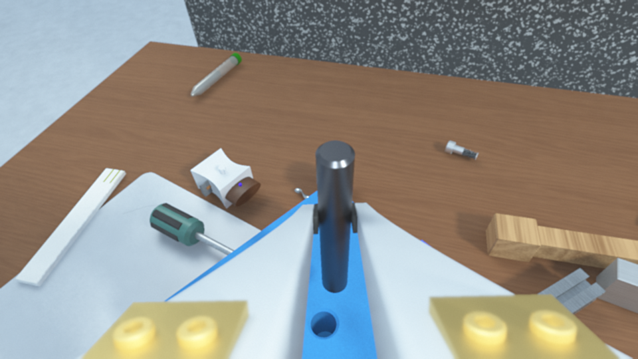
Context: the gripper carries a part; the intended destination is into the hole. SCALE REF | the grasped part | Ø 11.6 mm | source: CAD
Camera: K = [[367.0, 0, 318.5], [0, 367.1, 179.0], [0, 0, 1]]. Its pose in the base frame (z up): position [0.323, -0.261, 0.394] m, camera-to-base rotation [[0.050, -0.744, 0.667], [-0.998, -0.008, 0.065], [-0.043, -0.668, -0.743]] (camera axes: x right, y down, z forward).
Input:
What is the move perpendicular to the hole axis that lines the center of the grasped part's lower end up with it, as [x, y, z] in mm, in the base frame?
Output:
[-13.0, 5.1, 0.0]
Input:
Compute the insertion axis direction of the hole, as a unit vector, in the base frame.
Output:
[0.00, 0.00, -1.00]
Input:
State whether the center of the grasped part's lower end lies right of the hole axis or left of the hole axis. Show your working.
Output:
Bottom at [334, 282], hole at [323, 323]
Gap along the axis ≈ 15.1 mm
Pushed straight in, it lands at [335, 296]
Its miss has a component of 13.0 px right
Scale that way ≈ 2.11 px/mm
Offset = 13.0 / 2.11 = 6.2 mm
=> right
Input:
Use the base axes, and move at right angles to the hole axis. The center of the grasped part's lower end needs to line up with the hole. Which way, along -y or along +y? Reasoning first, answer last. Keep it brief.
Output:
Move right ≈ -6.1 mm, along [0.08, -1.00, 0.00]
Move farther from the camera ≈ -12.5 mm, along [1.00, 0.08, 0.00]
y: -6.1 × -1.0 + -12.5 × 0.08 = 5.1 mm
=> +y
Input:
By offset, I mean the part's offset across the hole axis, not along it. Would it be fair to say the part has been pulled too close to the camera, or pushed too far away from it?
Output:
pushed
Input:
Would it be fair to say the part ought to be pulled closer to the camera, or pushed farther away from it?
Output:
pulled
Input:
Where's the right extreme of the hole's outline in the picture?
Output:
[336, 322]
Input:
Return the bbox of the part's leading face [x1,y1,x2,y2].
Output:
[324, 273, 344, 291]
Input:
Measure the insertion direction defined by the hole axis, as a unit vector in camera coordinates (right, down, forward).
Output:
[0.04, 0.67, 0.74]
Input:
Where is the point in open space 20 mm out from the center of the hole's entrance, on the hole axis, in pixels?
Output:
[321, 305]
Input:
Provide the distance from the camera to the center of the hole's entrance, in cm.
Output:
18.2 cm
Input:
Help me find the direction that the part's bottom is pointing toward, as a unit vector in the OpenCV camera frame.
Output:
[0.03, 0.67, 0.74]
